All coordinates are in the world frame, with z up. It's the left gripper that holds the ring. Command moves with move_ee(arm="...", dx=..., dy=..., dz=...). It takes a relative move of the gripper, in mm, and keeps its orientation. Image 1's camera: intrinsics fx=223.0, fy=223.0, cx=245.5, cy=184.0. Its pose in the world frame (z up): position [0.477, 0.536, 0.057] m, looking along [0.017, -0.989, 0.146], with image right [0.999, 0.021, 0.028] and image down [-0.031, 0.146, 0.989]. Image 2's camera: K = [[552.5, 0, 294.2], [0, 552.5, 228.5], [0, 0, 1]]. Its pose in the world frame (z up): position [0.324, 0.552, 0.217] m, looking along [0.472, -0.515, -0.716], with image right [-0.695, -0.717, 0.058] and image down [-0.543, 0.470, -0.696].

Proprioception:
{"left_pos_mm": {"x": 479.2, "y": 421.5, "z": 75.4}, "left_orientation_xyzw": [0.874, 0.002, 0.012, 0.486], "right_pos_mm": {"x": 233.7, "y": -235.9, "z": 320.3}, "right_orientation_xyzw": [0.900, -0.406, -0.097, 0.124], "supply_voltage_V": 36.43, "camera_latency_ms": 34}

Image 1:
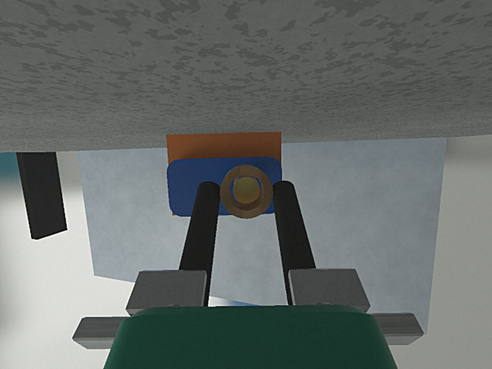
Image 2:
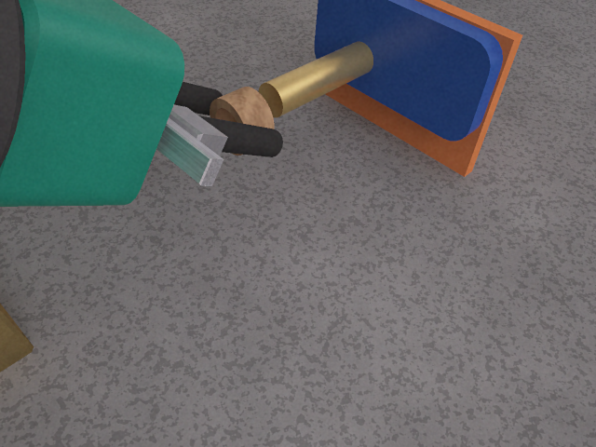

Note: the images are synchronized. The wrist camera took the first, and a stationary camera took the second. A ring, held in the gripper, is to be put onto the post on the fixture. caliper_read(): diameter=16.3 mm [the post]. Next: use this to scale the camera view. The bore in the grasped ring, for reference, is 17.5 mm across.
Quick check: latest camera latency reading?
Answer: 34 ms
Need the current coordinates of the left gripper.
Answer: {"x": 479.2, "y": 421.5, "z": 75.4}
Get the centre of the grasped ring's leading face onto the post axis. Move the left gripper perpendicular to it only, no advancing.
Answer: move_ee(arm="left", dx=0.7, dy=0.0, dz=3.1)
